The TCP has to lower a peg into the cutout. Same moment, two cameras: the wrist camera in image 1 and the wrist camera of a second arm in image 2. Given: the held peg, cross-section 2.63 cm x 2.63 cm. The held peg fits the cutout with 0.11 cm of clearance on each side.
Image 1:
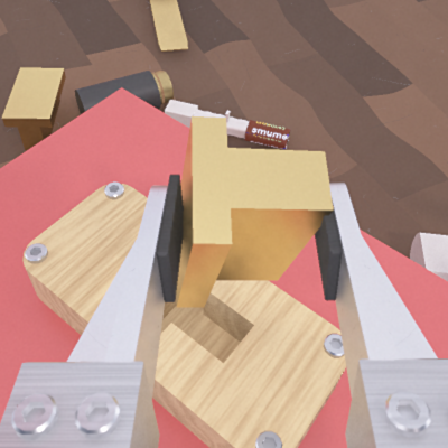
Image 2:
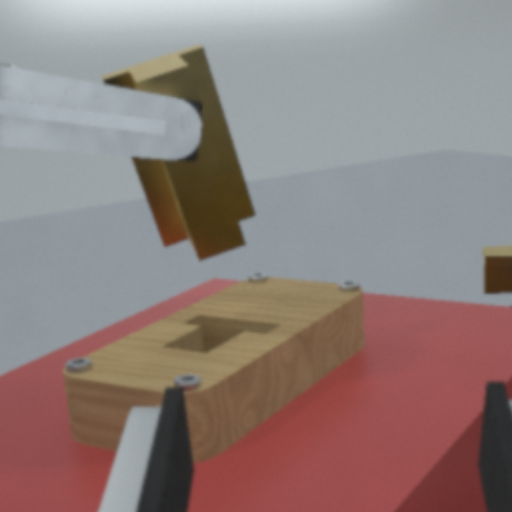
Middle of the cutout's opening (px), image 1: [201, 314]
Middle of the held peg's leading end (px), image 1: [226, 256]
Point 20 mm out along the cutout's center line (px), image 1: [202, 280]
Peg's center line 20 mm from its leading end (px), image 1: [239, 228]
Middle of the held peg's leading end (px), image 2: [214, 238]
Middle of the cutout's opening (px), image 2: [212, 334]
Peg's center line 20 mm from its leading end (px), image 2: [190, 166]
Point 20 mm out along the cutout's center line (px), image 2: [206, 264]
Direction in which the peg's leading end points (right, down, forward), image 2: [0.26, 0.85, 0.47]
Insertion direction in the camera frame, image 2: [0.05, 0.94, 0.35]
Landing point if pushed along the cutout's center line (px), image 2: [222, 340]
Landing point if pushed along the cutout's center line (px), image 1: [222, 308]

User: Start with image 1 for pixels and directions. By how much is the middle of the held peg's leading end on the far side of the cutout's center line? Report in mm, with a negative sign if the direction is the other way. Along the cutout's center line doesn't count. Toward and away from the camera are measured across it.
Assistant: +2.4

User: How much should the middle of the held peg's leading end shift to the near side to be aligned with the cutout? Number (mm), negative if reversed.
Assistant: +2.4

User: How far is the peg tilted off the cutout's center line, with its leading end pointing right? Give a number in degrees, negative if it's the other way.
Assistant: -6

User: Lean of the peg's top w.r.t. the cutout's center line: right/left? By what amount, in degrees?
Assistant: 6 degrees right

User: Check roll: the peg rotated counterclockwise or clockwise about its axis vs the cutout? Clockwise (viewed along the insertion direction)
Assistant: Counterclockwise

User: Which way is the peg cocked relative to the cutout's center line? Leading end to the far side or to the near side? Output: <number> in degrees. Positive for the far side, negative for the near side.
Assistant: +14

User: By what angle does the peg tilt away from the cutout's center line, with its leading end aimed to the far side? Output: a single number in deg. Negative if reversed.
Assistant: +14

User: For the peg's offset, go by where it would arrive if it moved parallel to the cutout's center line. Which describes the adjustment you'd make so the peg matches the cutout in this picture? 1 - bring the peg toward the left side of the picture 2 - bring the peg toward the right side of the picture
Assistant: 1

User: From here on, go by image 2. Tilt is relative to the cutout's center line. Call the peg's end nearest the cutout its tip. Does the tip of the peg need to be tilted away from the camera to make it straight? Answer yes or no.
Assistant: no
